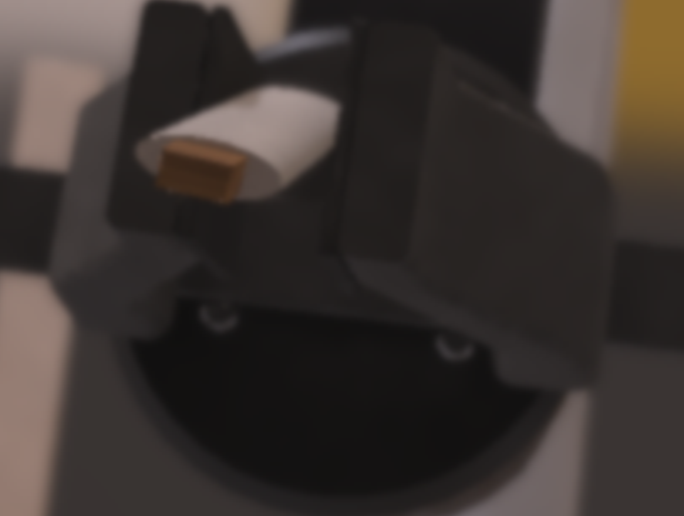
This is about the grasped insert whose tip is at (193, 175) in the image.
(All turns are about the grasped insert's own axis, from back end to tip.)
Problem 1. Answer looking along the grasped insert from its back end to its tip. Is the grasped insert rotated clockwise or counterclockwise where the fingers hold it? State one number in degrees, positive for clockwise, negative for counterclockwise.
-7
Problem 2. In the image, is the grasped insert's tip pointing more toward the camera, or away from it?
toward
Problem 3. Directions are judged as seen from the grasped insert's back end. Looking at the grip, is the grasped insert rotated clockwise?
no
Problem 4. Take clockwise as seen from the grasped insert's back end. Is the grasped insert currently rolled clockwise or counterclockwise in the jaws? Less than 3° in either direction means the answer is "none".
counterclockwise
